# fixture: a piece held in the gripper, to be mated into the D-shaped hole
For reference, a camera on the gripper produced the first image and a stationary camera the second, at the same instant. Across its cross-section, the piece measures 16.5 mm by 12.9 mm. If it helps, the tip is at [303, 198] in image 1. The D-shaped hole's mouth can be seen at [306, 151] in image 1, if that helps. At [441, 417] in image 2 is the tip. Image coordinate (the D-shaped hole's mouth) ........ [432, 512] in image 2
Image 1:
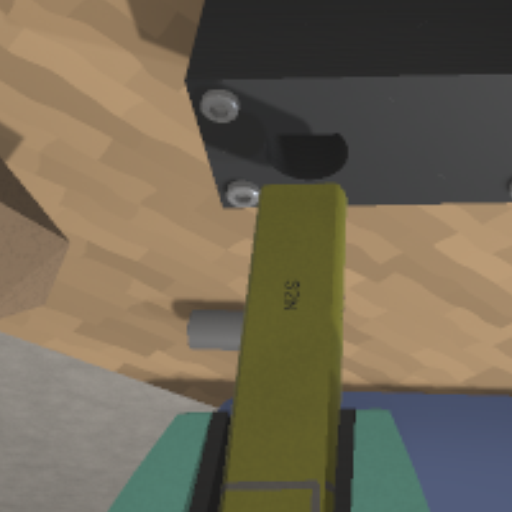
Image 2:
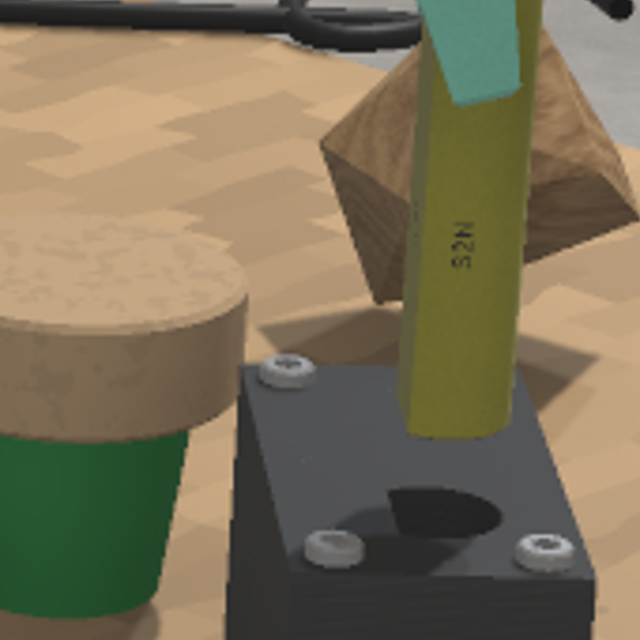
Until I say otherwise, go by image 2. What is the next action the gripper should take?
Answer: It's lined up and straight, so push it straight in.
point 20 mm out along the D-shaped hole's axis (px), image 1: [299, 231]
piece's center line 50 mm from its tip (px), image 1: [282, 461]
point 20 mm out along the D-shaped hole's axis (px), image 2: [444, 355]
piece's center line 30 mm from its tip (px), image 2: [458, 177]
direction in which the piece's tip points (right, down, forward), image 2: [-0.06, 0.92, 0.38]
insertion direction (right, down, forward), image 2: [-0.06, 0.92, 0.38]
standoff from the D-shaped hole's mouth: 12.1 mm
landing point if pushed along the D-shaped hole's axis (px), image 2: [433, 512]
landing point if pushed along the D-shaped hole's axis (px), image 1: [306, 152]
